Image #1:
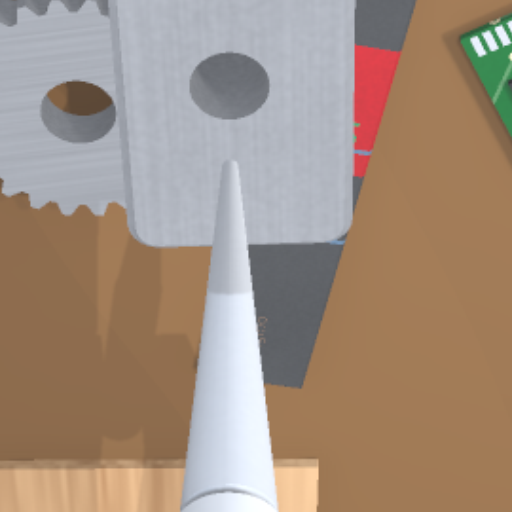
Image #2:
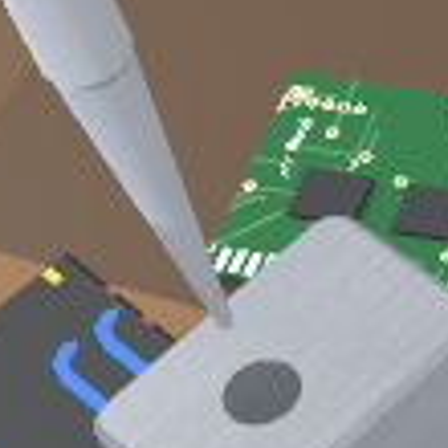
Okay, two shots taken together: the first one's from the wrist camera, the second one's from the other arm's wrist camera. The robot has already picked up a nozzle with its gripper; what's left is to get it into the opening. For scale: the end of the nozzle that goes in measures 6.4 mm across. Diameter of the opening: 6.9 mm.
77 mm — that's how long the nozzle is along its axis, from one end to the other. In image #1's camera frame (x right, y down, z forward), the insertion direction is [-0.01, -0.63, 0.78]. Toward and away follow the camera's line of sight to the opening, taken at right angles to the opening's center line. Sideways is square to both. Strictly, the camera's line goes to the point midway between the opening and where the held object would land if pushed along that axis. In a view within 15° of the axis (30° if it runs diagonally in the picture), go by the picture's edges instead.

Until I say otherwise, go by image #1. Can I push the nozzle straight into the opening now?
Yes. It's lined up and straight, so guide it straight in.
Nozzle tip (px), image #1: (230, 166)
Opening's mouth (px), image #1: (229, 86)
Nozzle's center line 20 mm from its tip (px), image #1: (229, 331)
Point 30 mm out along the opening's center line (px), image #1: (230, 318)
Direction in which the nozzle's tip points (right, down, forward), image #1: [-0.01, -0.62, 0.78]
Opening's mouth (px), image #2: (262, 392)
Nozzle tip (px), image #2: (226, 323)
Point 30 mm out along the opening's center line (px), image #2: (163, 201)
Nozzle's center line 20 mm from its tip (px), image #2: (158, 191)
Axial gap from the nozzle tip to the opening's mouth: 11.5 mm
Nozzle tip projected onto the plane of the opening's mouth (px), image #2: (261, 392)
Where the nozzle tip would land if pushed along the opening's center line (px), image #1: (229, 86)
